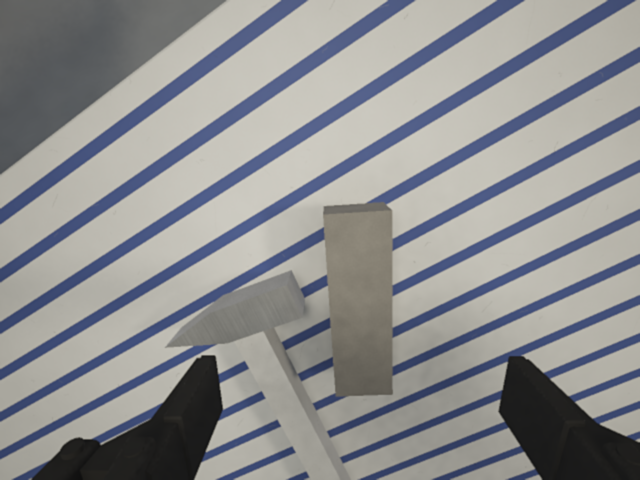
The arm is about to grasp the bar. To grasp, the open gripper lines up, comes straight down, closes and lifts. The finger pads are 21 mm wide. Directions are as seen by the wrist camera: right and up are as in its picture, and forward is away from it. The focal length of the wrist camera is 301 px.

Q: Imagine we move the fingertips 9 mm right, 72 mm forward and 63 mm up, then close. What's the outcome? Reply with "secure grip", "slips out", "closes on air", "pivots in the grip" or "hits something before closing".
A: secure grip
